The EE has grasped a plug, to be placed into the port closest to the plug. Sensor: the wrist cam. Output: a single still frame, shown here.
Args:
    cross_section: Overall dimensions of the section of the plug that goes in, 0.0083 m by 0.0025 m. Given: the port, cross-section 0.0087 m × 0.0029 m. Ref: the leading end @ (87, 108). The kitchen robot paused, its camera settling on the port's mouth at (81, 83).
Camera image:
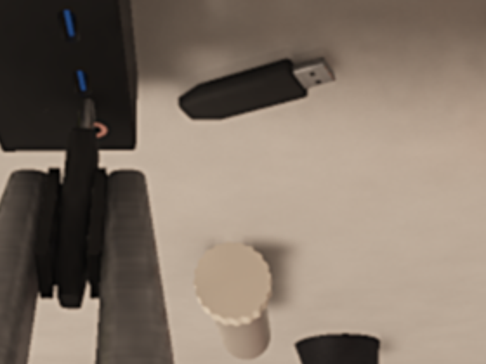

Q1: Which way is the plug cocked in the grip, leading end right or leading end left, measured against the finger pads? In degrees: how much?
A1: Right, 2.1 degrees
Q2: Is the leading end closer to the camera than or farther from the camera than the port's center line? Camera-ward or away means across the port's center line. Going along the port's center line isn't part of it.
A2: Farther
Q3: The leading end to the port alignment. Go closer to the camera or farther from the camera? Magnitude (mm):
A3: Closer, 5 mm
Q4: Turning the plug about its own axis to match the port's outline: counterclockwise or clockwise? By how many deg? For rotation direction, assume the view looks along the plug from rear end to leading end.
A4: Counterclockwise, 2.6 degrees
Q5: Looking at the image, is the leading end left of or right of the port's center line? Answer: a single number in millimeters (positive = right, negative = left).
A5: 1
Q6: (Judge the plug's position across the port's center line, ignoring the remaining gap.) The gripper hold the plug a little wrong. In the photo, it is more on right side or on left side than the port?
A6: Right side
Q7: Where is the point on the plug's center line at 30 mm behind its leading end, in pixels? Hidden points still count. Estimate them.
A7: (72, 272)
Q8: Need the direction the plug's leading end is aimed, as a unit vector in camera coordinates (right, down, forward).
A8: [0.04, -0.82, 0.57]
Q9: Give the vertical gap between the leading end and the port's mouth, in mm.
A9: 2 mm
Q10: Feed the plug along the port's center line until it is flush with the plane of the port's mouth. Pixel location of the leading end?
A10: (88, 99)
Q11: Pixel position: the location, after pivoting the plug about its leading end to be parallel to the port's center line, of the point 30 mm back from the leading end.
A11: (76, 271)
